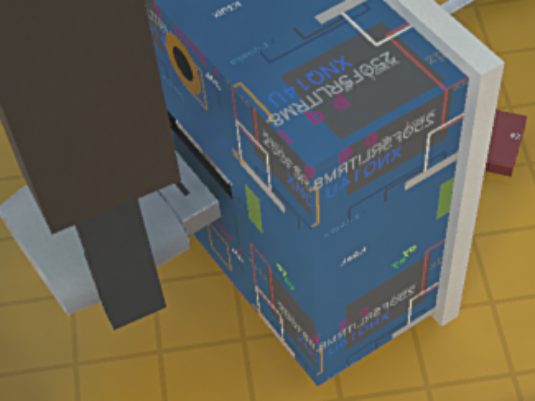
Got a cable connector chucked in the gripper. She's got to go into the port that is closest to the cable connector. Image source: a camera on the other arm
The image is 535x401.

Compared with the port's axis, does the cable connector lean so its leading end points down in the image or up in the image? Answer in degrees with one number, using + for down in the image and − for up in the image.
-1.5

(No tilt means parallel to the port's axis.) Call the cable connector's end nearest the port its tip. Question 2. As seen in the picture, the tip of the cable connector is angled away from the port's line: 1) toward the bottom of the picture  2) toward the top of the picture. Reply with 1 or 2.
2

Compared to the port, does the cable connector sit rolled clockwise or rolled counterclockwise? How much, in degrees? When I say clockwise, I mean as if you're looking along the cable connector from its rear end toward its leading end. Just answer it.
0.0°

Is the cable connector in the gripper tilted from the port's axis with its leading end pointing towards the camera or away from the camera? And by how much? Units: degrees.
2.2° towards

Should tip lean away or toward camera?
away

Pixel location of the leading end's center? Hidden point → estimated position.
(187, 169)

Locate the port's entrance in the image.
(198, 152)

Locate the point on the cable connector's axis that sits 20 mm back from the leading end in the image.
(102, 219)

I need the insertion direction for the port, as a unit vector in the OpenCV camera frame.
[0.82, -0.51, 0.26]

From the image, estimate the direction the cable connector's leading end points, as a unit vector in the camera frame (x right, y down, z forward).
[0.82, -0.53, 0.22]

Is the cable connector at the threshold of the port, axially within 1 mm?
No

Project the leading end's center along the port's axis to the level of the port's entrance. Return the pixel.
(204, 160)

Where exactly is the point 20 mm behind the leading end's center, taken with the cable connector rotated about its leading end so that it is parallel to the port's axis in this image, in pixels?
(101, 216)
